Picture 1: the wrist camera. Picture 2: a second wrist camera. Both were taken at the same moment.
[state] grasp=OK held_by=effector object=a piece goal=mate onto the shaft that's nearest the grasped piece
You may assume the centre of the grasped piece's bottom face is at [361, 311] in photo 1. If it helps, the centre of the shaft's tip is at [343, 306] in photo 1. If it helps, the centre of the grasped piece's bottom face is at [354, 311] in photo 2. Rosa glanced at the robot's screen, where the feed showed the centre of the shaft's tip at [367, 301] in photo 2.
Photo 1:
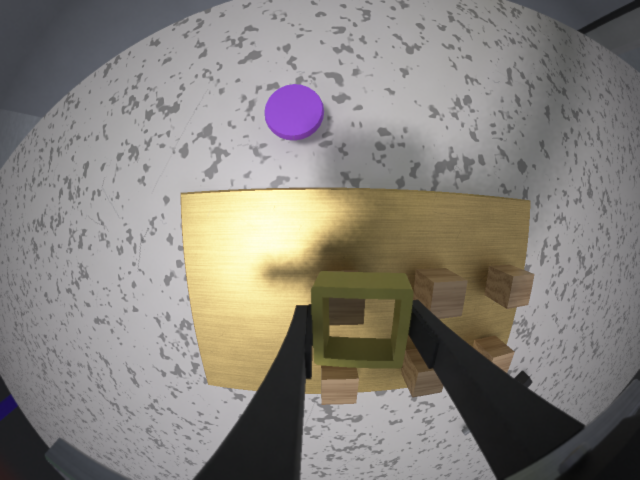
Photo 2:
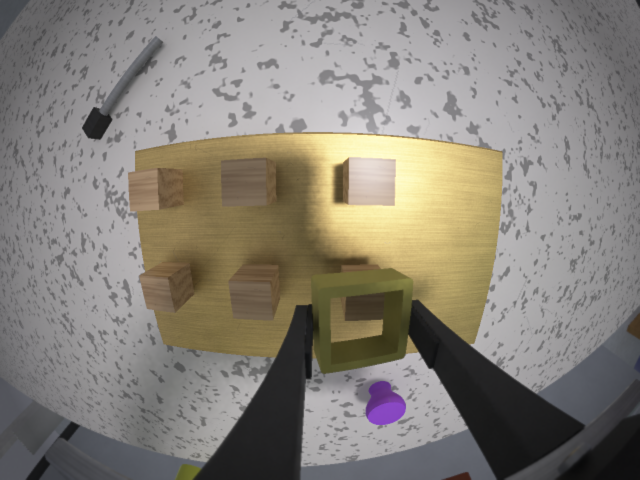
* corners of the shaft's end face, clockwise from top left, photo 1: [321, 285], [366, 285], [363, 324], [321, 325]
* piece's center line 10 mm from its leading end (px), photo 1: [360, 326]
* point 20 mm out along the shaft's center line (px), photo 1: [349, 332]
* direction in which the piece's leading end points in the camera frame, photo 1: [0.17, -0.22, 0.96]
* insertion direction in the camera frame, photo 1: [-0.01, -0.15, 0.99]
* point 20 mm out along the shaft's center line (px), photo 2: [378, 331]
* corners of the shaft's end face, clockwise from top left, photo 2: [346, 282], [389, 281], [385, 319], [344, 321]
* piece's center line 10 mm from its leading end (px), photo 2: [363, 324]
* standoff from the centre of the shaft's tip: 6.1 mm
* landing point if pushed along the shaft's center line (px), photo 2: [351, 303]
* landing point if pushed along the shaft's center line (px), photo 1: [358, 304]

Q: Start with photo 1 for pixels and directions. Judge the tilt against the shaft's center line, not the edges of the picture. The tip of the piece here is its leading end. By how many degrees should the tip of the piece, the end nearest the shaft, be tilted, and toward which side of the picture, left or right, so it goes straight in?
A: 11° to the left

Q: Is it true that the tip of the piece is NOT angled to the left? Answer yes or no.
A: yes

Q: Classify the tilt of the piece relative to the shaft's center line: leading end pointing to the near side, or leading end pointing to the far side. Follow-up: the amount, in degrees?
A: near side, 1°

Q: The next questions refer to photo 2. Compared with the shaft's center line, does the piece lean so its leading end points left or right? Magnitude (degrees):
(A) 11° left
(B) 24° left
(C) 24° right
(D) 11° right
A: A

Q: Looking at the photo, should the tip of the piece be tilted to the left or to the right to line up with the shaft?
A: To the right.
